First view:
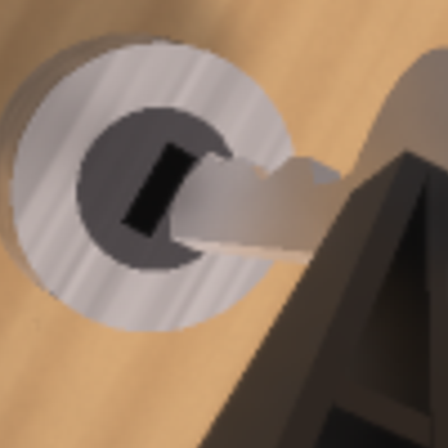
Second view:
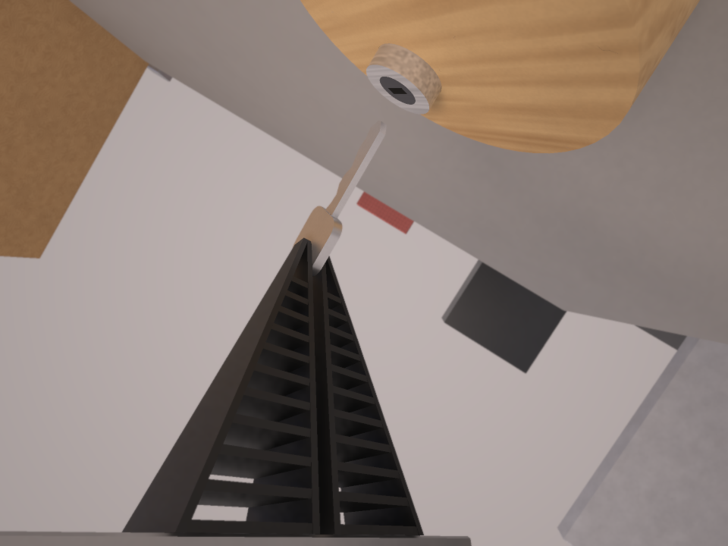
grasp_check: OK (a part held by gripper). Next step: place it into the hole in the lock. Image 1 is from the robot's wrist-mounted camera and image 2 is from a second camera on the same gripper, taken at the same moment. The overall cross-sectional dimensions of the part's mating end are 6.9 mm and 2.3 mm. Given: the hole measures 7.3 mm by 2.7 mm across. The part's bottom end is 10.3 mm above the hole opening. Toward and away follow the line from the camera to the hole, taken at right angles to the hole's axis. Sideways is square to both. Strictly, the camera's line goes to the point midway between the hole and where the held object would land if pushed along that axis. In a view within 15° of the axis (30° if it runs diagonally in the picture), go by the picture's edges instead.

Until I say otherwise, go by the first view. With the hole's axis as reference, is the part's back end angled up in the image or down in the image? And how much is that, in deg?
up, 7 degrees
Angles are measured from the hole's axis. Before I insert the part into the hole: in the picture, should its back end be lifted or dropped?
Dropped
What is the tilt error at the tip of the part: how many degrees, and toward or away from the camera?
5° away from the camera
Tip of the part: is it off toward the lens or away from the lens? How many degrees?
Away from the lens, 5°
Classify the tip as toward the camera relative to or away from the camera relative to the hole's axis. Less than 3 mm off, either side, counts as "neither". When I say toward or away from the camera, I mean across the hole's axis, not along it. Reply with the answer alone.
neither
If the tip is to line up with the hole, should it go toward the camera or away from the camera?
away
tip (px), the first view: (191, 200)
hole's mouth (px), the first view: (159, 189)
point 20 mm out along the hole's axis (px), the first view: (253, 235)
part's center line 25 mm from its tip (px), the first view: (315, 208)
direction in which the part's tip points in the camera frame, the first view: [-0.53, -0.08, 0.85]
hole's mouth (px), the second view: (397, 90)
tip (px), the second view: (382, 122)
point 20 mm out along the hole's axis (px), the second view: (363, 147)
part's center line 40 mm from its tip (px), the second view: (320, 232)
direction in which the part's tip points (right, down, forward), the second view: [0.51, -0.84, -0.20]
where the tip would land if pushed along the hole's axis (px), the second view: (400, 93)
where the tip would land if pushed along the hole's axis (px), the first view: (145, 178)
